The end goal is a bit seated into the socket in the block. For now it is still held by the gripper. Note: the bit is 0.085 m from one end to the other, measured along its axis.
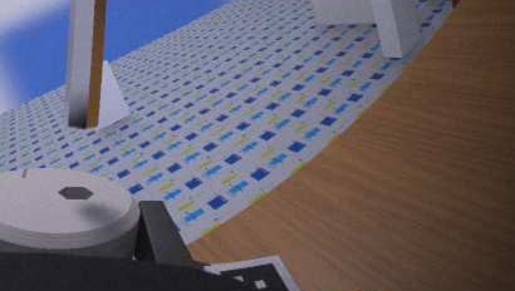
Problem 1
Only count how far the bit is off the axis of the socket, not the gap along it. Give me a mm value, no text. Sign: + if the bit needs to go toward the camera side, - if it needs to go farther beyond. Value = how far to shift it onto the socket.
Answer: -1.3
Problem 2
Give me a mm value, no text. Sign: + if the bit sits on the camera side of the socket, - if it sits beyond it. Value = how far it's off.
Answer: 1.3
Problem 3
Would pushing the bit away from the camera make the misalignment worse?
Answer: No
